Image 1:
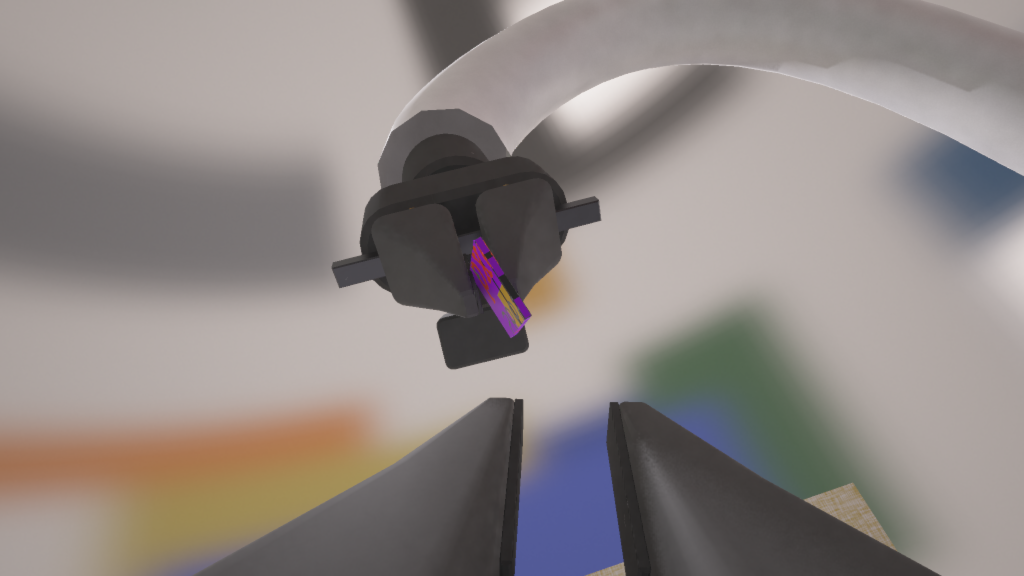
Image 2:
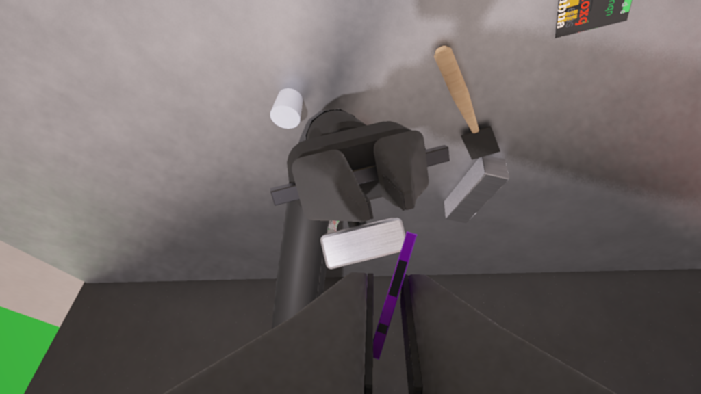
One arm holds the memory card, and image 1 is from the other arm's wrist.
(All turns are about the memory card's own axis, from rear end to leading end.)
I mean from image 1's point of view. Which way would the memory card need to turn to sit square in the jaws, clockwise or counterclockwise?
clockwise
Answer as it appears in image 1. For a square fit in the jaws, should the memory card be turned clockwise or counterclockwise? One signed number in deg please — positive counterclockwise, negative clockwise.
-17.1
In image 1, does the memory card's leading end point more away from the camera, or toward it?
toward
